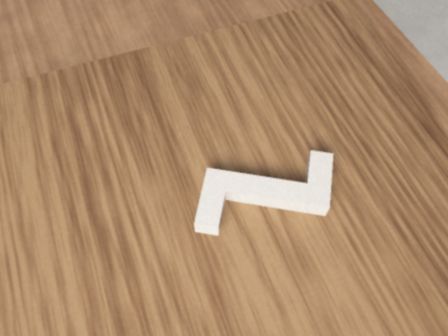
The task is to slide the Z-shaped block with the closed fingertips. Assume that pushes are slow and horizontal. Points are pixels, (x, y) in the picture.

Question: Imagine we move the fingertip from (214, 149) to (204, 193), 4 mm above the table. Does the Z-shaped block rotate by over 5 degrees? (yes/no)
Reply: yes
